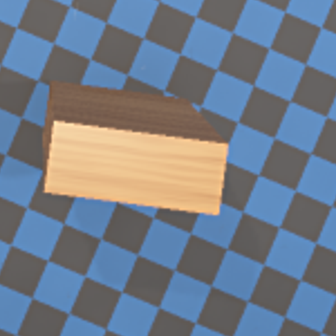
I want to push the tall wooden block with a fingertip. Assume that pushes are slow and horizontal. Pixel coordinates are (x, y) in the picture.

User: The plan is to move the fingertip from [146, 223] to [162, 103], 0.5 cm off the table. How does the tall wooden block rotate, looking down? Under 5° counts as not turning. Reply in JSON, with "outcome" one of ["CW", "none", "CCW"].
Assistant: {"outcome": "CCW"}

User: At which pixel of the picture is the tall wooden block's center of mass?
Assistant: [124, 139]
